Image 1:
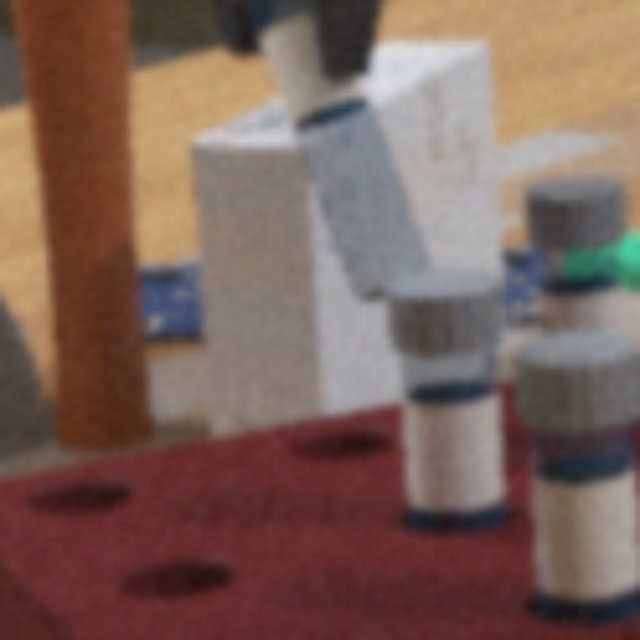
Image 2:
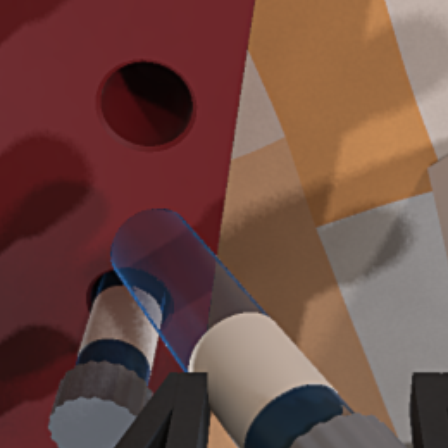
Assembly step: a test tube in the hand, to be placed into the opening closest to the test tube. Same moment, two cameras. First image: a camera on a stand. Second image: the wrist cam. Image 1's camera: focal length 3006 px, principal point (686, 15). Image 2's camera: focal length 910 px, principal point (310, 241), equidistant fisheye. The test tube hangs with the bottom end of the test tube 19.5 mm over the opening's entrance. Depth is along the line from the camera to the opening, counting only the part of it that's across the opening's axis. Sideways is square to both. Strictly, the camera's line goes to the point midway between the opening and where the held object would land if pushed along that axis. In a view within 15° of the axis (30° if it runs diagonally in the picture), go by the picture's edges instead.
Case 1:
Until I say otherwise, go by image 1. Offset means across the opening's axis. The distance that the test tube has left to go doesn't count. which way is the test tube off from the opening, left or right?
right
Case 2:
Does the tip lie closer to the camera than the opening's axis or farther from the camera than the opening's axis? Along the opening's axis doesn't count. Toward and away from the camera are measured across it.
farther
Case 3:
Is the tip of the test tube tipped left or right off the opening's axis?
right
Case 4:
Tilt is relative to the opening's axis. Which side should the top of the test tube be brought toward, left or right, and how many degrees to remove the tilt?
Right, 15.8°
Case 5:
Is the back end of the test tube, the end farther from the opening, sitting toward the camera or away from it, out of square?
Away from it
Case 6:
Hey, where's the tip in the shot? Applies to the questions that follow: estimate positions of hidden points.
(395, 288)
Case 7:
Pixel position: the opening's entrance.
(345, 442)
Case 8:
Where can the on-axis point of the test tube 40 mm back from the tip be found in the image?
(302, 33)
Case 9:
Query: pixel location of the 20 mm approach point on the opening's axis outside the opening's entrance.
(335, 304)
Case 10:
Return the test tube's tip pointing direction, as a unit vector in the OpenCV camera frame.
[0.36, 0.90, -0.23]
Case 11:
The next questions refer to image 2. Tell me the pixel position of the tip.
(148, 243)
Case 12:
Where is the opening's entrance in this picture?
(145, 106)
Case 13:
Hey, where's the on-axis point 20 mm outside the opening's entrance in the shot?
(121, 172)
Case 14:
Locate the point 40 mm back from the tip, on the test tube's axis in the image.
(290, 424)
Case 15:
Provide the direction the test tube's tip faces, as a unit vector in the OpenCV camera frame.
[-0.50, -0.47, 0.73]
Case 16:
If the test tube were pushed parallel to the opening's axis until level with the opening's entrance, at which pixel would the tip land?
(167, 173)
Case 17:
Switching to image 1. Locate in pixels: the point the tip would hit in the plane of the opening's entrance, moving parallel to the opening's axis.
(404, 421)
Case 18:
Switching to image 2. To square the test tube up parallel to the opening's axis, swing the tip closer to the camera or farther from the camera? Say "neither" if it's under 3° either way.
closer
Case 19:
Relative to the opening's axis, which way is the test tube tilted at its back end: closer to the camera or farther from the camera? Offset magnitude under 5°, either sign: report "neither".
closer
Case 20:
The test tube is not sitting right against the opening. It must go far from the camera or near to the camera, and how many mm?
Near to the camera, by 9.9 mm.
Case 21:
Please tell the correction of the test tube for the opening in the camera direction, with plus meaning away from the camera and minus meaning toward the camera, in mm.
-9.9 mm
